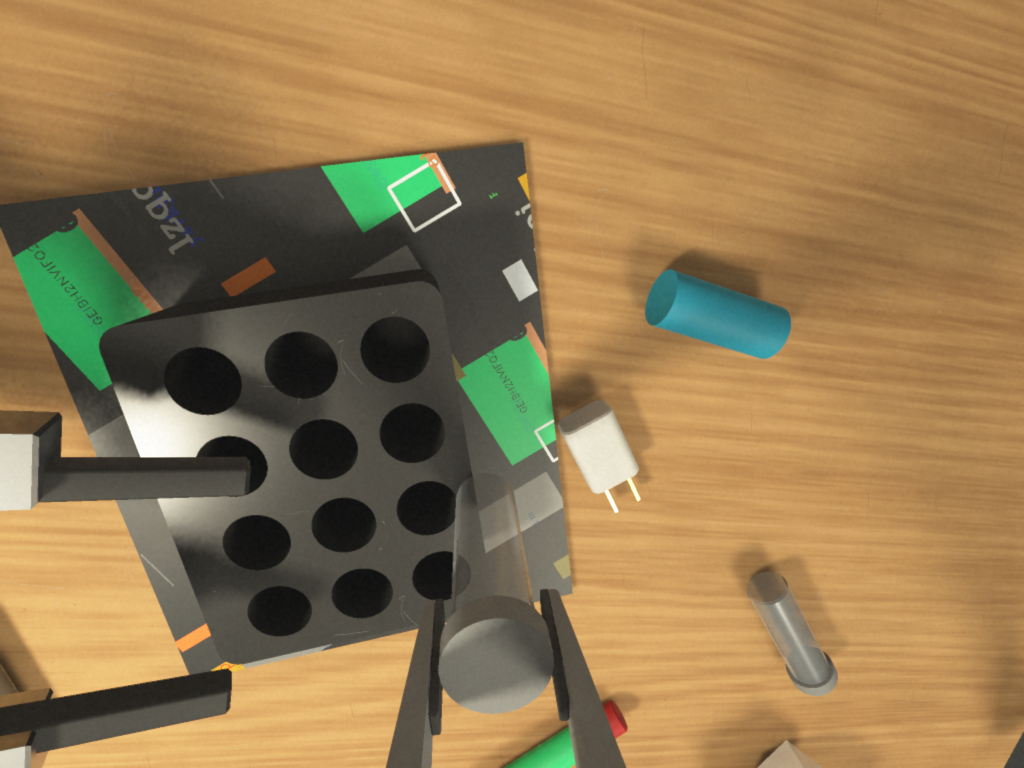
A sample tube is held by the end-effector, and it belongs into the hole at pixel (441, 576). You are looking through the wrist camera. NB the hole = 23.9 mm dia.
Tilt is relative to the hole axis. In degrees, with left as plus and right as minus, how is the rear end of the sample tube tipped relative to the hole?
+5°
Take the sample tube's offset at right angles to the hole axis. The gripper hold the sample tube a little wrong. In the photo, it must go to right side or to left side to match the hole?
Left side
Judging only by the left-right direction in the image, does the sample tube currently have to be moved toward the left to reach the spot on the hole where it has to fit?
Yes
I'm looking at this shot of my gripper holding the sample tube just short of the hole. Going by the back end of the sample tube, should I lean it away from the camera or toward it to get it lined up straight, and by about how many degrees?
Away from the camera, 3°
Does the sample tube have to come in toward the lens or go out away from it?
out
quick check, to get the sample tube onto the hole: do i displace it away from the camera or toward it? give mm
away from the camera, 34.9 mm
